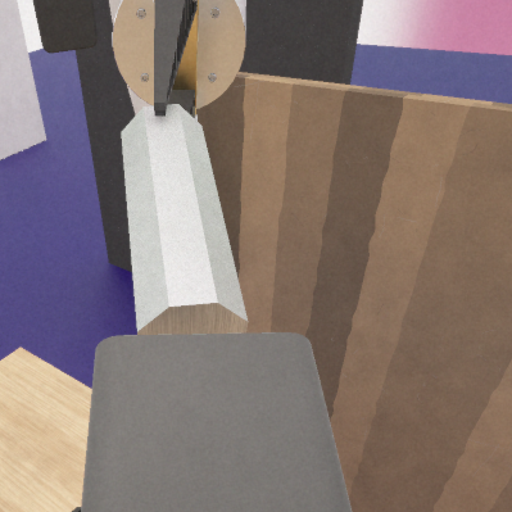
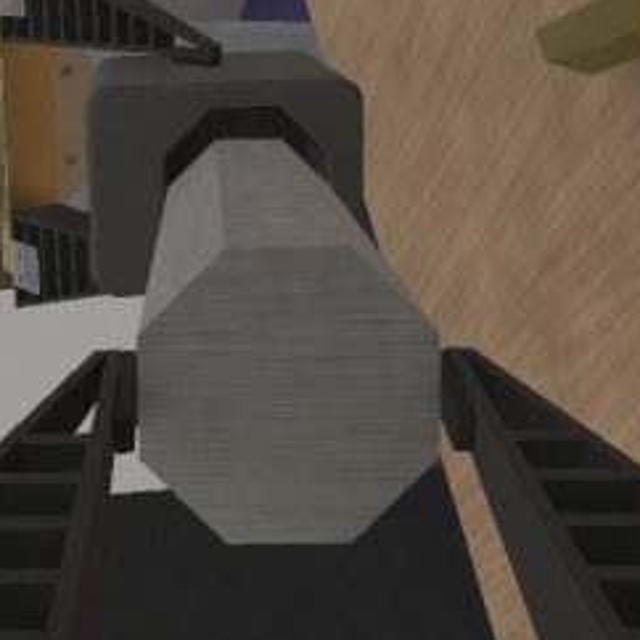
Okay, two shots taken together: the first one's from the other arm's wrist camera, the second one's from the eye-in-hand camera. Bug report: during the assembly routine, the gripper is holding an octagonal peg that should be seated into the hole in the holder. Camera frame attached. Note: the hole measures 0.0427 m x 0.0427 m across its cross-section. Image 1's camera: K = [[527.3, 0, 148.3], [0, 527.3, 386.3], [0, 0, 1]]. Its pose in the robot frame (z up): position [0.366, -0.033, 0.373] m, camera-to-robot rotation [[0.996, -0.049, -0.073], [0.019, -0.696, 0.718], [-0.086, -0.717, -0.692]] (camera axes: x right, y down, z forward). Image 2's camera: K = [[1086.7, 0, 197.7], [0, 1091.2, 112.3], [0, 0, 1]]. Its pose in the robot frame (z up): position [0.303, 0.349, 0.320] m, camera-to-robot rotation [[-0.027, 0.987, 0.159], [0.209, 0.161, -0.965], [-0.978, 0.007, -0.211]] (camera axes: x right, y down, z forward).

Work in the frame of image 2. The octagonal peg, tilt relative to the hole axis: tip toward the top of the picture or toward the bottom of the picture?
Down
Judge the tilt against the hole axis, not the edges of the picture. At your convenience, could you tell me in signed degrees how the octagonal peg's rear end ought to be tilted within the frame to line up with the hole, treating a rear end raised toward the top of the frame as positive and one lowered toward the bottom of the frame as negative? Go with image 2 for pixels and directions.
-4.4°
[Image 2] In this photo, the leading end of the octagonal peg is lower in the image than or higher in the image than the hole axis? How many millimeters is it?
0.0 mm
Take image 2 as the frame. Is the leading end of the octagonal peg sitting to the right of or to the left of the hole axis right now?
Left
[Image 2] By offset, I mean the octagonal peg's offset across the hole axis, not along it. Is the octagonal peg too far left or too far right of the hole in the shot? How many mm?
Left, 3.1 mm
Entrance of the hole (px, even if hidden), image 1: (196, 420)
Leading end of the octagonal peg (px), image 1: (192, 341)
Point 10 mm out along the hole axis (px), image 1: (194, 395)
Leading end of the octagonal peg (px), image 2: (249, 219)
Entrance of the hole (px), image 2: (247, 188)
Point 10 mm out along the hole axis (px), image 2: (251, 197)
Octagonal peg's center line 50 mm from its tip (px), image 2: (260, 268)
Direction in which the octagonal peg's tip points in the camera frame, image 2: [0.01, -0.08, 1.00]
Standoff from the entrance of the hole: 31.3 mm
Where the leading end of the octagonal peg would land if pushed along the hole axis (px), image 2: (235, 188)
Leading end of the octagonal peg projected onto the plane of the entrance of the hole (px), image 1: (196, 415)
